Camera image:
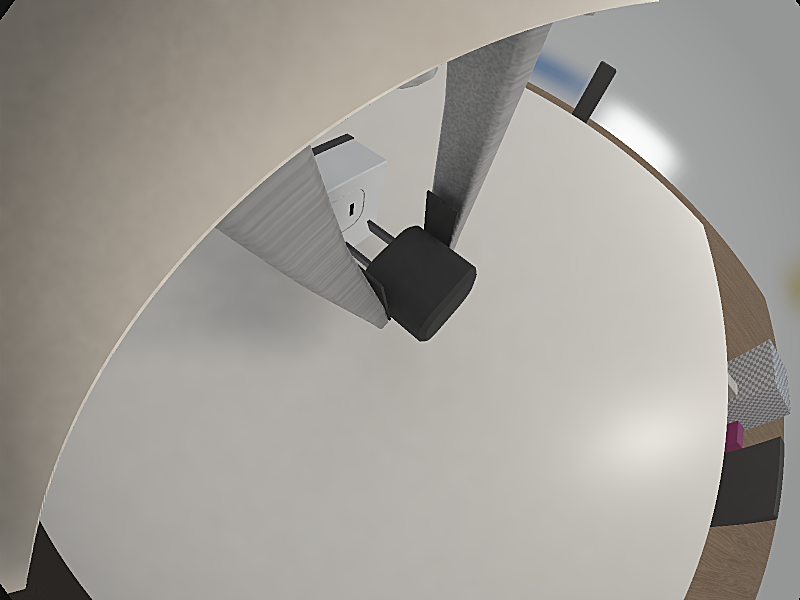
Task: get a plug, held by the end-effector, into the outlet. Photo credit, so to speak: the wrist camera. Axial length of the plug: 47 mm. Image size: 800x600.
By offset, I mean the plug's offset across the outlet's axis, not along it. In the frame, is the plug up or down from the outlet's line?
It's down from the line in the frame.

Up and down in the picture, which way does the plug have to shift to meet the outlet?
Up

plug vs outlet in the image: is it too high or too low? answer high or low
low

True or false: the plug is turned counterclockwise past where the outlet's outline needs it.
True

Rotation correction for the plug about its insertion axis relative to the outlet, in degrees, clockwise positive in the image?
+16.4

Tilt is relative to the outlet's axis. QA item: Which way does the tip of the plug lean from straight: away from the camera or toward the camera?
The tip leans 3.7° away from the camera.

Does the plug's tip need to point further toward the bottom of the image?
No

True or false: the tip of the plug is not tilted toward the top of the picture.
True

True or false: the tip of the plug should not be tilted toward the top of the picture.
False
